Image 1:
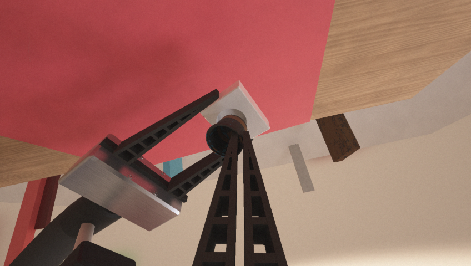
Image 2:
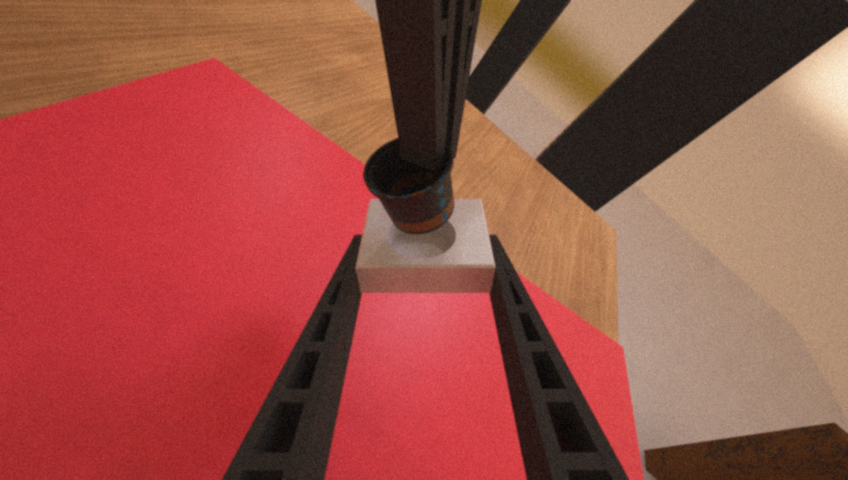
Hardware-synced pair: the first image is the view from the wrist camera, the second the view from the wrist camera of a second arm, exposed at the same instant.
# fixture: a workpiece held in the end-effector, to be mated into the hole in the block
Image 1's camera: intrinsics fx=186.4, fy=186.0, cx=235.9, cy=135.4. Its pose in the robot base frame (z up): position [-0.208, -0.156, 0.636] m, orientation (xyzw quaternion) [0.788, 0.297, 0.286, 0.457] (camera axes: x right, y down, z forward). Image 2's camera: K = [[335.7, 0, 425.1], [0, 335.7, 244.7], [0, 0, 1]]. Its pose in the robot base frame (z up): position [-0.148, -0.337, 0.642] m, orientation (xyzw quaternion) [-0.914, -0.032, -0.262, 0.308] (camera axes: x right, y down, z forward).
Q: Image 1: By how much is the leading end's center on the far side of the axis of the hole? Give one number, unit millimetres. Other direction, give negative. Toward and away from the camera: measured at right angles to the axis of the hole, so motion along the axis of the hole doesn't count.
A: -1.3

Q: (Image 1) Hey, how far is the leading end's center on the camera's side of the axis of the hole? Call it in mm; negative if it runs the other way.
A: 1.3

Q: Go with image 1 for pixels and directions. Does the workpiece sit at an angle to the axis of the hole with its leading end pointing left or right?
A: Right

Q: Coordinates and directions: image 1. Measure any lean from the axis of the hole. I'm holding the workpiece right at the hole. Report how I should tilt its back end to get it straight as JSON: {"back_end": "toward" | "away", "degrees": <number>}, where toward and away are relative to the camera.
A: {"back_end": "away", "degrees": 2}

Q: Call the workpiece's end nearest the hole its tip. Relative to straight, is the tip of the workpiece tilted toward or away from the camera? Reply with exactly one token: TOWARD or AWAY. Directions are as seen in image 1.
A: AWAY

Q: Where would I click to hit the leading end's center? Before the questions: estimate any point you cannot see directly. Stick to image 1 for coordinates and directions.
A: x=233, y=127

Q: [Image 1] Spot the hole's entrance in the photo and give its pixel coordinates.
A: x=231, y=122

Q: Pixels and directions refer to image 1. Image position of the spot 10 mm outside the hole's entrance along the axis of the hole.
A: x=231, y=127

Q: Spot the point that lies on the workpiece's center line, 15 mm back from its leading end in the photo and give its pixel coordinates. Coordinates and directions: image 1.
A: x=227, y=136

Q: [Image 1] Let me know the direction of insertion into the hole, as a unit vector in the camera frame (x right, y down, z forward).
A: [0.02, -0.59, 0.81]

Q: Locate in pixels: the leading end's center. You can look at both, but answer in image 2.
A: x=421, y=208

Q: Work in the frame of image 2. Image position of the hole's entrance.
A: x=421, y=233

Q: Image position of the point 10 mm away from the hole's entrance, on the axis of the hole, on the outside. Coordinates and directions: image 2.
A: x=421, y=215

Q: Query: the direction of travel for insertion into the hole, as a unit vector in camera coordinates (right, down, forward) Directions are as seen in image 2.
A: [0.00, 0.73, 0.68]

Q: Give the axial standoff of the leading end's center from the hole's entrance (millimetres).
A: 11.7

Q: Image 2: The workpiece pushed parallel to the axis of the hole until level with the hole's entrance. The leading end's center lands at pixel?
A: x=422, y=230

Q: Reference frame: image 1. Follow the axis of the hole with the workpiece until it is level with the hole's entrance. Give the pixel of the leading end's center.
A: x=233, y=121
